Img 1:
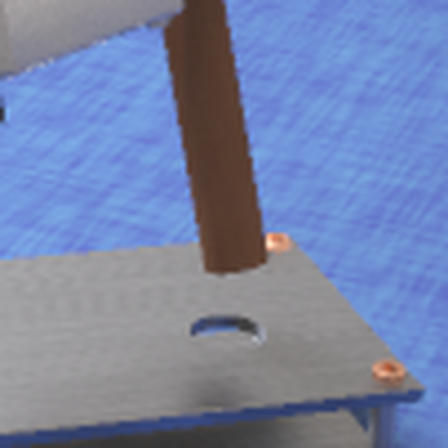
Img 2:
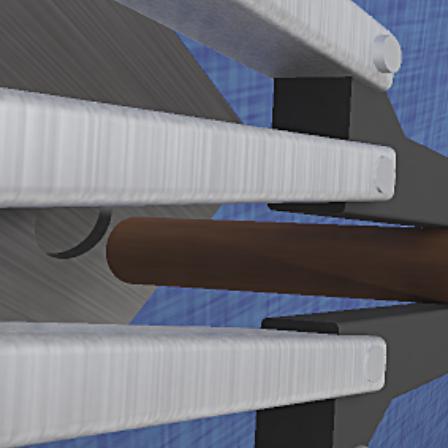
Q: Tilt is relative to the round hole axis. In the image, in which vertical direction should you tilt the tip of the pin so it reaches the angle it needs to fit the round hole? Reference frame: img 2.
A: Up

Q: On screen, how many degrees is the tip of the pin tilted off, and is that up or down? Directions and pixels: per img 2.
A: 16.4°, down

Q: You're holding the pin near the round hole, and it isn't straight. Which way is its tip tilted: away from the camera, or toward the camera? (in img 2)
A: away
